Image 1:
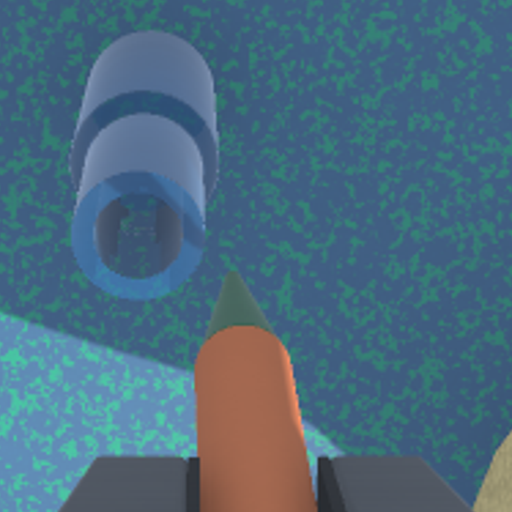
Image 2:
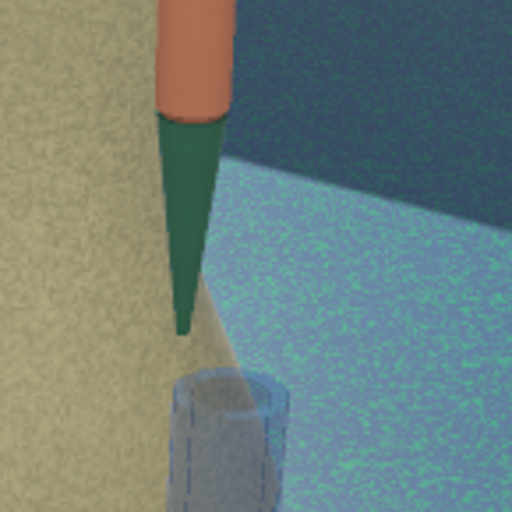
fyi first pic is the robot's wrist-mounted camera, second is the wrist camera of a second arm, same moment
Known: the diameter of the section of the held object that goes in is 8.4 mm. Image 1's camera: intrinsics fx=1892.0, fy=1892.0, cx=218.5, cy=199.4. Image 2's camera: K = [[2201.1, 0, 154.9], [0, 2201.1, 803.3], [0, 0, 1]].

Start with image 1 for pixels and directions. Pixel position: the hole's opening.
(138, 236)

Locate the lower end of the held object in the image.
(232, 278)

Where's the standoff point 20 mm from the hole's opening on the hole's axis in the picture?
(132, 293)

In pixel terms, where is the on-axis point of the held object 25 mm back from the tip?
(241, 358)

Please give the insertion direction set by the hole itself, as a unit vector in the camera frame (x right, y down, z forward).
[-0.02, -0.26, 0.97]

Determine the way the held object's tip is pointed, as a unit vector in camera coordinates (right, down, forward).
[-0.02, -0.26, 0.97]

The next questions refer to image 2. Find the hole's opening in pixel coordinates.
(231, 393)

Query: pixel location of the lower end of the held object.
(182, 333)

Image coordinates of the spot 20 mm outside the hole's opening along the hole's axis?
(241, 236)

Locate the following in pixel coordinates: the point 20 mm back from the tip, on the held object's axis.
(189, 176)

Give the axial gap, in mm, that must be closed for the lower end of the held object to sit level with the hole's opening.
4 mm

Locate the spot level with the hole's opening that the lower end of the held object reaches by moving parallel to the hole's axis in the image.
(181, 360)

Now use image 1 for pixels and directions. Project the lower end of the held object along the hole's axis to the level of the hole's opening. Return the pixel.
(232, 268)

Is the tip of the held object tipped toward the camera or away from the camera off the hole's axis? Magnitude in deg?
0.0°

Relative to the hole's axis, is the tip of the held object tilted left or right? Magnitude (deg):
0.5° left

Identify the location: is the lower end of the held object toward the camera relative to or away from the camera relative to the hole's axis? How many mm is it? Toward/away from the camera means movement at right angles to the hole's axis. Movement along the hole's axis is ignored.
4 mm away

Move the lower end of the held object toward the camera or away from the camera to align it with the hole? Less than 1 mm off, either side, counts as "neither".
Toward
